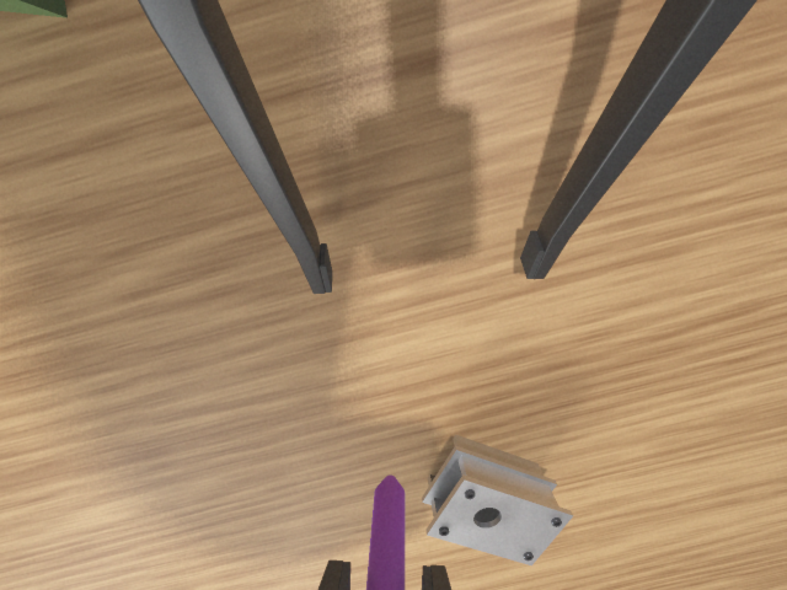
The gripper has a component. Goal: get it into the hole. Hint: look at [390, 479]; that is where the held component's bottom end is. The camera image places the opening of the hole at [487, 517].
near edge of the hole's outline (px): [486, 507]
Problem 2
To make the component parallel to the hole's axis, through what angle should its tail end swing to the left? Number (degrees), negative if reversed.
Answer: -3.4
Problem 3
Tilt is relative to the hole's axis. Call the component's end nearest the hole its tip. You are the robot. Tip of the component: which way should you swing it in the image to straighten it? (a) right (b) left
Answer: b
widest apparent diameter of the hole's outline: 28 px
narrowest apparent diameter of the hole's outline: 20 px
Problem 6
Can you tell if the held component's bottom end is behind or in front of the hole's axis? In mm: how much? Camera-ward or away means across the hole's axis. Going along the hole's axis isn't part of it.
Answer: 33.5 mm in front
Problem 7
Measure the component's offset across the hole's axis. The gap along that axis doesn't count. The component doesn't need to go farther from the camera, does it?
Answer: Yes, it does.
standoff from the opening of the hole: 3.1 mm
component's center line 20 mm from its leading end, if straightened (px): [392, 526]
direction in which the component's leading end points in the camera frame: [0.02, -0.33, 0.94]
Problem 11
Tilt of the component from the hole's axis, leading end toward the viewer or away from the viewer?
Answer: away
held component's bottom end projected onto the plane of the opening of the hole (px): [390, 473]
